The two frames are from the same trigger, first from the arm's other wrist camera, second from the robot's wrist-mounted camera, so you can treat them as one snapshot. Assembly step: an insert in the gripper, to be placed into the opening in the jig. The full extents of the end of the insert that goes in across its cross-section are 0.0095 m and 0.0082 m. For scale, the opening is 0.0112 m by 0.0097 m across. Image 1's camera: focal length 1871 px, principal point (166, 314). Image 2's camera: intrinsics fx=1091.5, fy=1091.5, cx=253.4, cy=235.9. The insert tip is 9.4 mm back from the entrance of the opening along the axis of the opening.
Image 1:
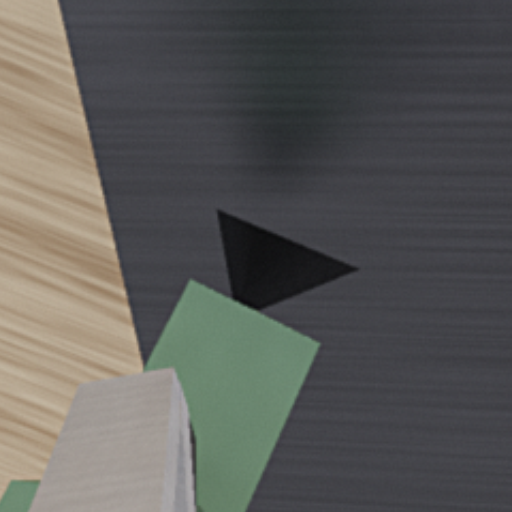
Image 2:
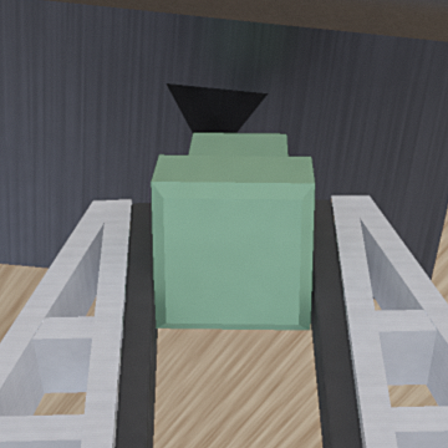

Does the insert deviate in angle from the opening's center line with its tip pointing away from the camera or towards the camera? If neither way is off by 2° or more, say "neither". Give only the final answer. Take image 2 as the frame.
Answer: away
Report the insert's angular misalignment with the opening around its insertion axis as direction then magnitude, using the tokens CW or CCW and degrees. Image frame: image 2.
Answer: CCW 5.3
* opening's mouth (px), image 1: (270, 267)
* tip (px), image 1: (244, 332)
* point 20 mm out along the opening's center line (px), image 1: (224, 485)
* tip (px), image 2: (239, 158)
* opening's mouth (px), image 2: (214, 115)
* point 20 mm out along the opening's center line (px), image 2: (203, 209)
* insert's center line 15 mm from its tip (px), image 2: (236, 208)
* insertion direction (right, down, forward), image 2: [0.02, -0.54, 0.84]
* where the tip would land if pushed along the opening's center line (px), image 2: (242, 117)
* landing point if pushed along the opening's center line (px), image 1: (265, 235)
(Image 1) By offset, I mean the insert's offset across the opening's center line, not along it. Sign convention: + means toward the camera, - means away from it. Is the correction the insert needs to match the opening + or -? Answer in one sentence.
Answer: The correction is -.
